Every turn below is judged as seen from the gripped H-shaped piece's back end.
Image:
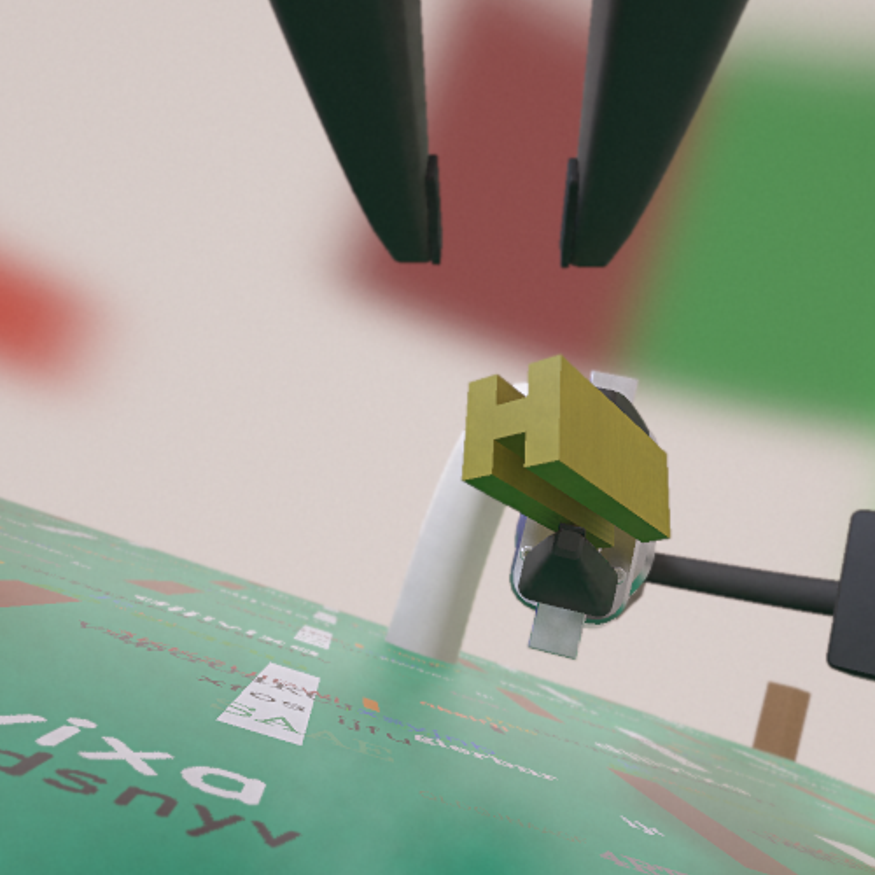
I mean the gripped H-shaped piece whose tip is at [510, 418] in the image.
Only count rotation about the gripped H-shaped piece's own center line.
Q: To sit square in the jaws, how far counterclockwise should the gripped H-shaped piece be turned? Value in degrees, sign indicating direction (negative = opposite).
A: 15
